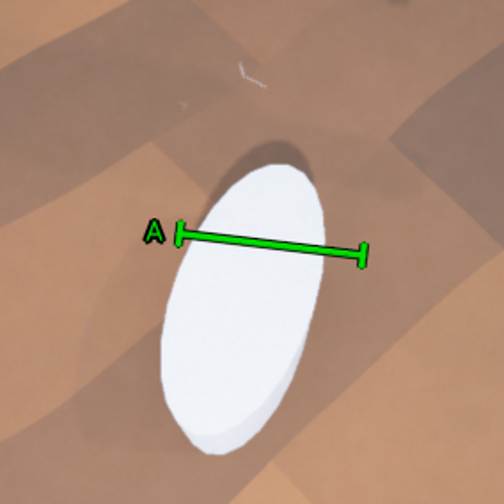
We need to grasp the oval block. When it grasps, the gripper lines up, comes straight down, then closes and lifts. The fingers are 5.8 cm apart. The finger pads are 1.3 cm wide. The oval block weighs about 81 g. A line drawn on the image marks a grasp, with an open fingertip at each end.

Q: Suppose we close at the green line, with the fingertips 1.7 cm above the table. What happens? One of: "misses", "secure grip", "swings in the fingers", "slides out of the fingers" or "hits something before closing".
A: secure grip
